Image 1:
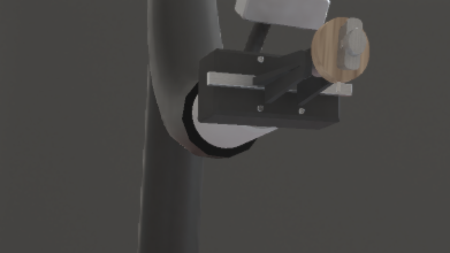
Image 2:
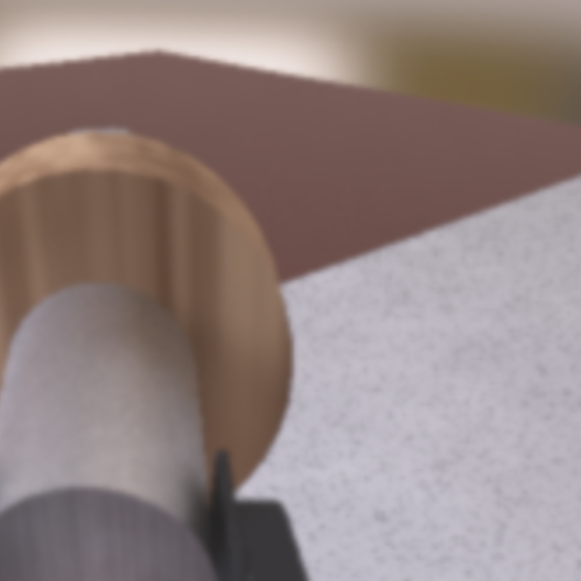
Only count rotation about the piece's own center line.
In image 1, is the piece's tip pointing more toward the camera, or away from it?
Toward
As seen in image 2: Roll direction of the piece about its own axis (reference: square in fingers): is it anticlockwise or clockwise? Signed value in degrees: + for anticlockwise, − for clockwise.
5
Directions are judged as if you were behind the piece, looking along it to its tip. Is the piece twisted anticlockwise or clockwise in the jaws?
Anticlockwise
